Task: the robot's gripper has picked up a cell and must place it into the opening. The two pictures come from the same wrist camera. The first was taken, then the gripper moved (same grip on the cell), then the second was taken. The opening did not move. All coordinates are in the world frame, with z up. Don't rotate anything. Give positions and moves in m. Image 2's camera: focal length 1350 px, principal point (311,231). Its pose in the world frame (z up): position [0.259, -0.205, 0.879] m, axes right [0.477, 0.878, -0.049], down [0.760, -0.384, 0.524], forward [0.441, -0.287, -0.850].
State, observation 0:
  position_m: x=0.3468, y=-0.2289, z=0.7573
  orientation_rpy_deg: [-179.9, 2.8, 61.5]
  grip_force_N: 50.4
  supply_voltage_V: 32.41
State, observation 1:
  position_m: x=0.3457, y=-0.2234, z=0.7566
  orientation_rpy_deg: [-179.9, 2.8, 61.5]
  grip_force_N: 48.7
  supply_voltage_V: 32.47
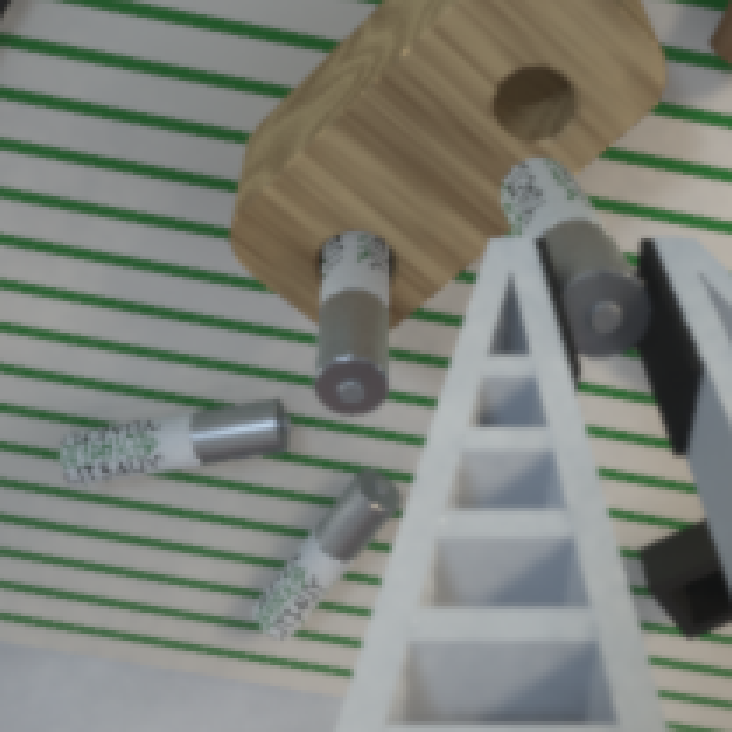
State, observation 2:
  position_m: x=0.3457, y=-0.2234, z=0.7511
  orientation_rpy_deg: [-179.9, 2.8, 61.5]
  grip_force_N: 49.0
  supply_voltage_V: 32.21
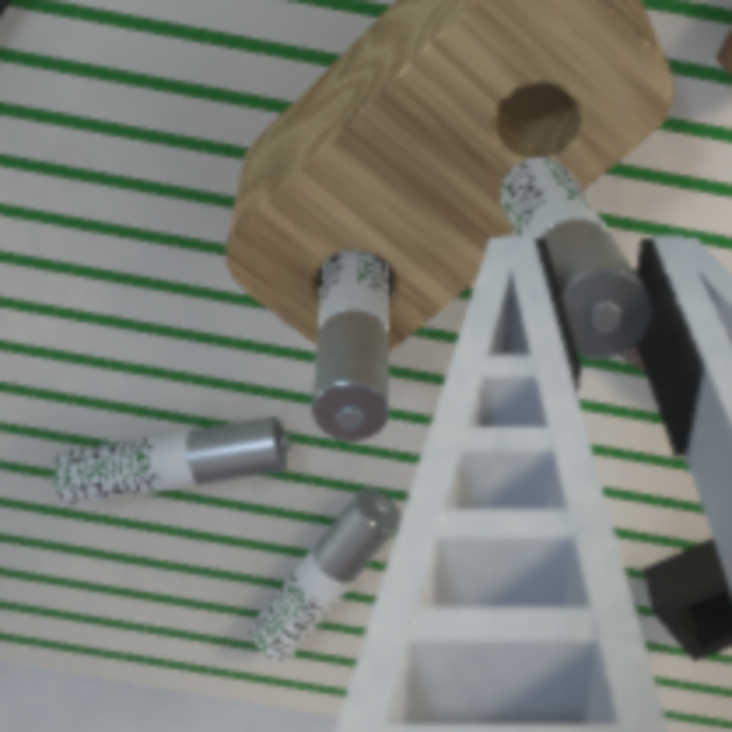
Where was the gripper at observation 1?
x=0.3457, y=-0.2234, z=0.7566

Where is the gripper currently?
x=0.3457, y=-0.2234, z=0.7511

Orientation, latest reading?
[-179.9, 2.8, 61.5]
